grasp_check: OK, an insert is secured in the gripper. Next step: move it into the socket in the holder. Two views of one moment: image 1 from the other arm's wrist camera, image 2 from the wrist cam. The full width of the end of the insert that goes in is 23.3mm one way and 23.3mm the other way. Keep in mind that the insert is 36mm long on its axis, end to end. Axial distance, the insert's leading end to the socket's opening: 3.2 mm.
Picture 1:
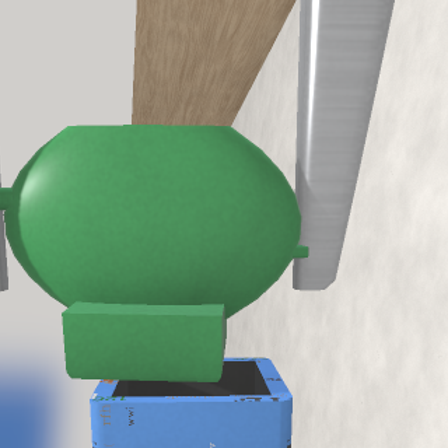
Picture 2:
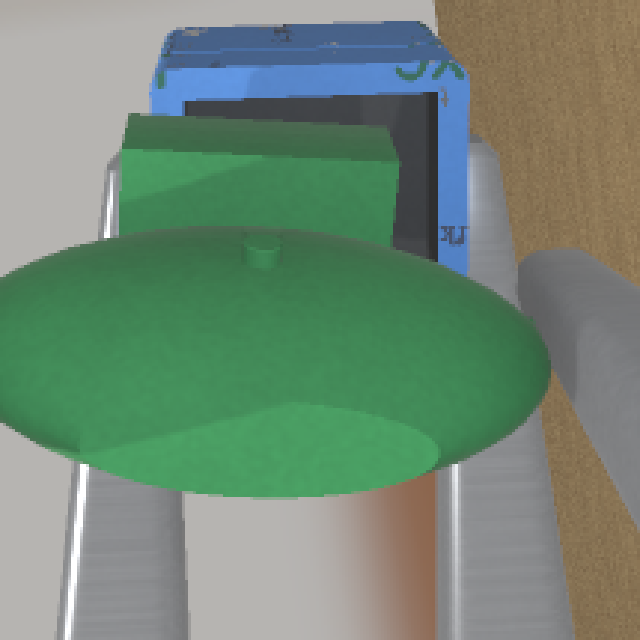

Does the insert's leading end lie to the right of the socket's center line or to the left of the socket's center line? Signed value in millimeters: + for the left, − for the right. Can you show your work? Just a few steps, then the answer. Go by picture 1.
Tip at (155, 358), socket at (191, 376)
Gap along the axis ≈ 3.2 mm
Pushed straight in, it lands at (155, 377)
Its miss has a component of 36.1 px to the left
Scale that way ≈ 5.92 px/mm
Offset = 36.1 / 5.92 = 6.1 mm
Final answer: 6.1

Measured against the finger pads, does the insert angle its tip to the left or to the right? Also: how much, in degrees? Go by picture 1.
0°

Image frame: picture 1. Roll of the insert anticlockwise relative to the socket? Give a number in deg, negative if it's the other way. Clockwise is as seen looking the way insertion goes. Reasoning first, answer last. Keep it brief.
Across its tip, its midline runs from (89, 357) to (220, 360)
Matched to the socket, that would run from (88, 358) to (220, 358)
So it's rolled about 5° clockwise
Final answer: -5

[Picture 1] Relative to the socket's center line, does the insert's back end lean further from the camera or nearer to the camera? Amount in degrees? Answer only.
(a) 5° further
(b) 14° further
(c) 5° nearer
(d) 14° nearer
c

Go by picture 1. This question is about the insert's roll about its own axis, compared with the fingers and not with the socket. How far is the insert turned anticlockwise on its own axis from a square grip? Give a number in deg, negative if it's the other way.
-5

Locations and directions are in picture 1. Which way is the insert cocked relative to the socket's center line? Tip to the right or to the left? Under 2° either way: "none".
none
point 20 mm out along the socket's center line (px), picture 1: (190, 256)
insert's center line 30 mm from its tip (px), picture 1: (149, 169)
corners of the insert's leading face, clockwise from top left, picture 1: (104, 339), (223, 341), (217, 382), (71, 378)
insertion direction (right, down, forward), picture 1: [0.00, 0.97, 0.24]
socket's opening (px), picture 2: (313, 218)
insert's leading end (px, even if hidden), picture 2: (250, 233)
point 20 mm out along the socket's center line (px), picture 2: (328, 295)
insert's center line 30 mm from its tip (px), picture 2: (258, 402)
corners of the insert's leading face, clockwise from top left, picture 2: (136, 115), (378, 128), (357, 342), (128, 333)
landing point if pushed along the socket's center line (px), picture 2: (250, 222)
